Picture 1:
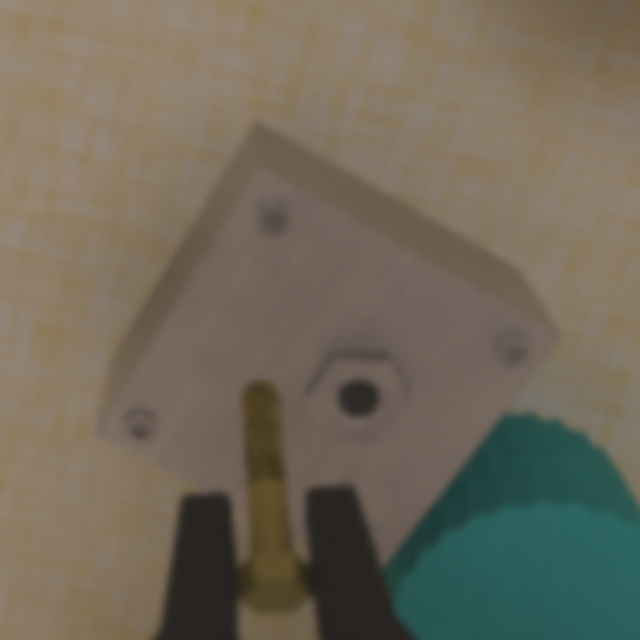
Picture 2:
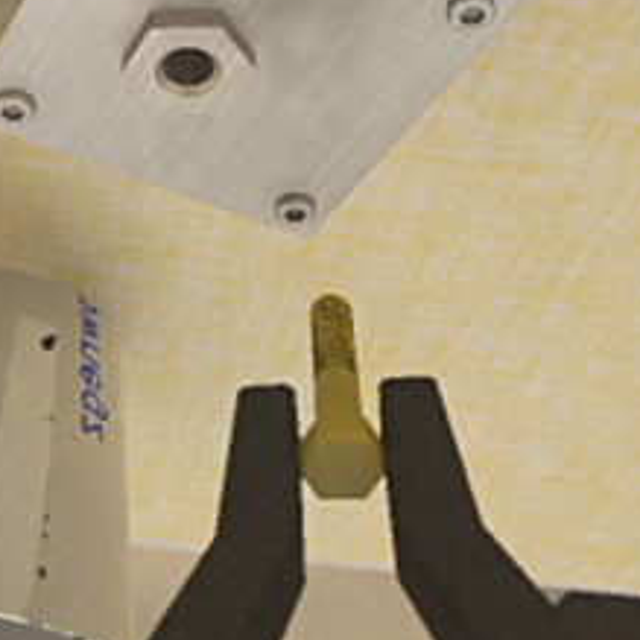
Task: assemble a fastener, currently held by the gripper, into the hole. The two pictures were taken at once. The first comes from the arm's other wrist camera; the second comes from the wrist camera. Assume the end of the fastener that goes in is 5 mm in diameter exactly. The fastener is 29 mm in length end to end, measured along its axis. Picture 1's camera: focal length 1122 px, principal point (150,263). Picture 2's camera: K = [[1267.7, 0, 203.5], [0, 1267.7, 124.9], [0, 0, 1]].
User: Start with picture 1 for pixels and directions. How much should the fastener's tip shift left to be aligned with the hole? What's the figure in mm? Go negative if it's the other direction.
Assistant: -13.6

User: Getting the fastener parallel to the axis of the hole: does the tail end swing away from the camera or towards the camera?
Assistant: Towards

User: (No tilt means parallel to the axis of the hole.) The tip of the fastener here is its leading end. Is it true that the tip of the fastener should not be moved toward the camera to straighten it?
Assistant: Yes

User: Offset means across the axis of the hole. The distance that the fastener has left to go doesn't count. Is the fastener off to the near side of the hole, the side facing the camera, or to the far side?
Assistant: near
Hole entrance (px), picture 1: (359,402)
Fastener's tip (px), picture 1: (259,391)
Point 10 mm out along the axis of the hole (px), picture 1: (367,435)
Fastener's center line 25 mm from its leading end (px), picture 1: (272,562)
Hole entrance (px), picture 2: (188,72)
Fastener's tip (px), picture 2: (330,311)
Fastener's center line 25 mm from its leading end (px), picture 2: (340,441)
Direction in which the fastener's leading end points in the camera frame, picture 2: [0.05, -0.38, 0.92]
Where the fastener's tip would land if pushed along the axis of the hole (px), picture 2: (316,154)
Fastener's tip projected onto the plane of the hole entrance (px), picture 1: (255,312)
